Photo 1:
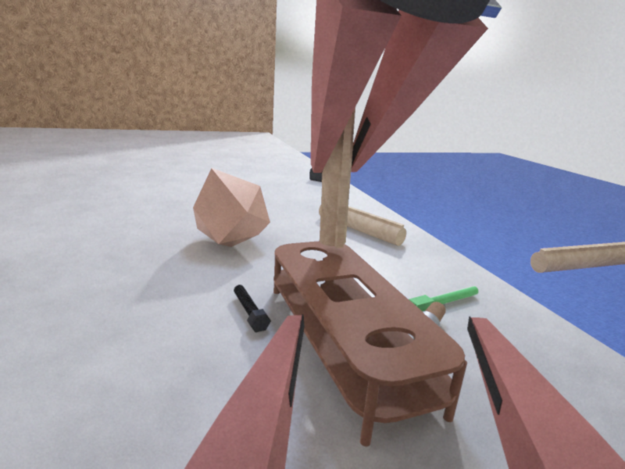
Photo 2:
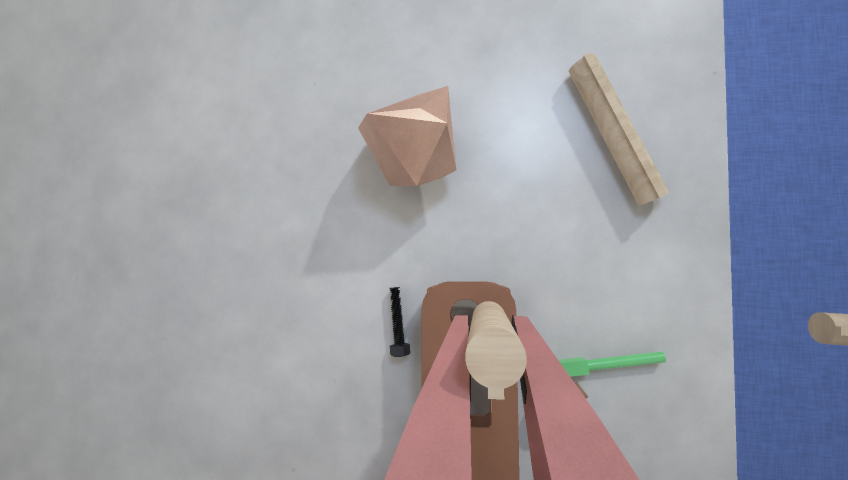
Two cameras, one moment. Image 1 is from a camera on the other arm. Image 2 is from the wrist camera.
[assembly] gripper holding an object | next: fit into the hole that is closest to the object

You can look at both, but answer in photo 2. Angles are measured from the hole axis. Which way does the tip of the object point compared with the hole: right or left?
Right

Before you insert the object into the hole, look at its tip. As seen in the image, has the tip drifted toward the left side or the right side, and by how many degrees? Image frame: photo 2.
The right side, 2 degrees

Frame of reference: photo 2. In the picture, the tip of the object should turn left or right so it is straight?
left

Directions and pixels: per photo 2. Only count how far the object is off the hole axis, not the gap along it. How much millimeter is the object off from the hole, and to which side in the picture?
13.6 mm to the right

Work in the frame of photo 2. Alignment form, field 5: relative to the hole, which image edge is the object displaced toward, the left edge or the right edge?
Right edge

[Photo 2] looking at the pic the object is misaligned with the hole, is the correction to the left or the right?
to the left
